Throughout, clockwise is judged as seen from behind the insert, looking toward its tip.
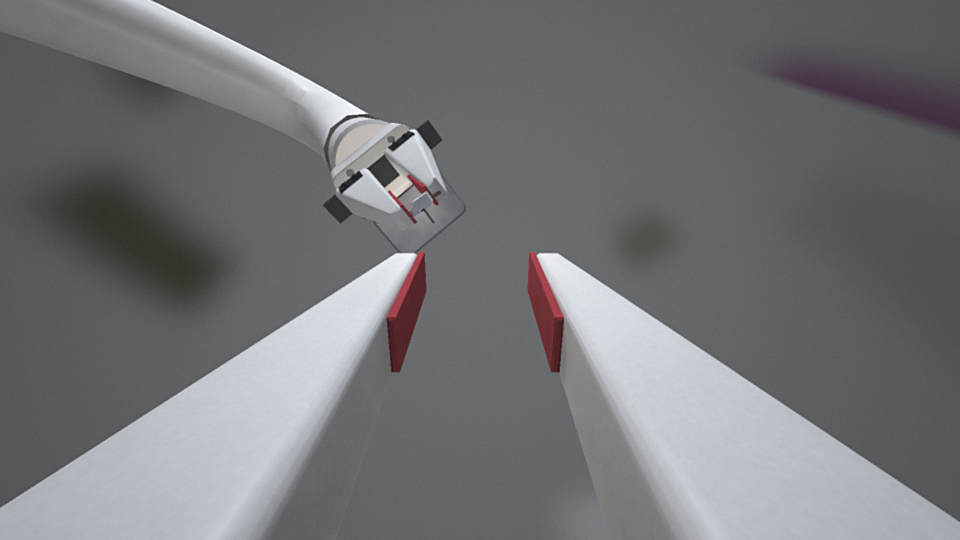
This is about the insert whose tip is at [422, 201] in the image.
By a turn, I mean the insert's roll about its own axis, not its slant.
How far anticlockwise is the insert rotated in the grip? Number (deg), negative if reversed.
4
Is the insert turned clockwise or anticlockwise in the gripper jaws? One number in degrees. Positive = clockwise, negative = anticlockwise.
-4
